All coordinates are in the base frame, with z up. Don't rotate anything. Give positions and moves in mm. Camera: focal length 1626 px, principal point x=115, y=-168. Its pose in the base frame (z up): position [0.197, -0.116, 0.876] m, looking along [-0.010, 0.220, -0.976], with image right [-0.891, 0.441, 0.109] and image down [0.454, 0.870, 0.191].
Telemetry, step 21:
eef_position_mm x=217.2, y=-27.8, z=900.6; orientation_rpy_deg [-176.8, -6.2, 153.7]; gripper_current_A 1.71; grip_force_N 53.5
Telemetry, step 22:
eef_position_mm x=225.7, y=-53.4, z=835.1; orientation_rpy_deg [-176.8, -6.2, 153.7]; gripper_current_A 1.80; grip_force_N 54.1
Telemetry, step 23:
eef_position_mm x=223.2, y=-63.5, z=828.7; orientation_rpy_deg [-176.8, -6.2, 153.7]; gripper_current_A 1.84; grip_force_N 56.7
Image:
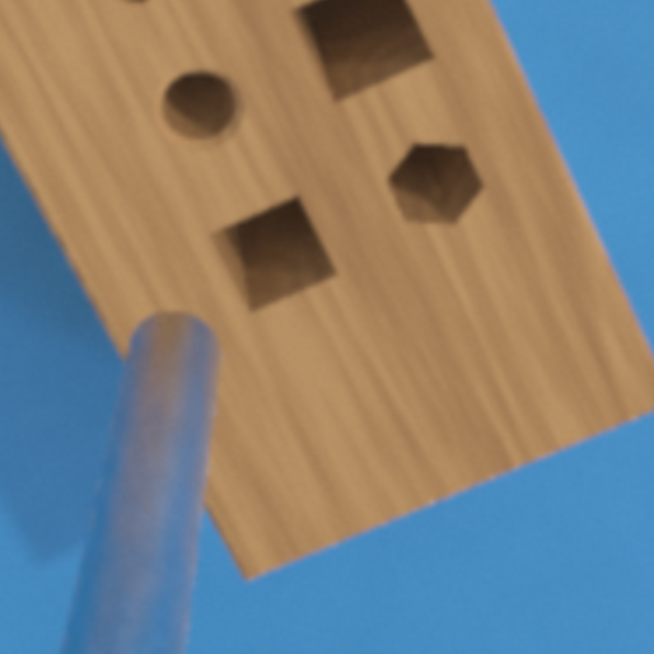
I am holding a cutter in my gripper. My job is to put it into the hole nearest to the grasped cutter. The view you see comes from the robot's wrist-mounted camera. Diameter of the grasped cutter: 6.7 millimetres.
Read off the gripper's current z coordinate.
828.7
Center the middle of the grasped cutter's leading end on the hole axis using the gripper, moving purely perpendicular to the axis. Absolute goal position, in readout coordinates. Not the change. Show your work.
Now at x=223.2, y=-63.5, z=828.7
Move by x=-4.6, y=-2.1, z=0.6
x: 223.2 - 4.6 = 218.6
y: -63.5 - 2.1 = -65.6
z: 828.7 + 0.6 = 829.3
Final answer: x=218.6, y=-65.6, z=829.3
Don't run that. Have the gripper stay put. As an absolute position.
x=223.2, y=-63.5, z=828.7
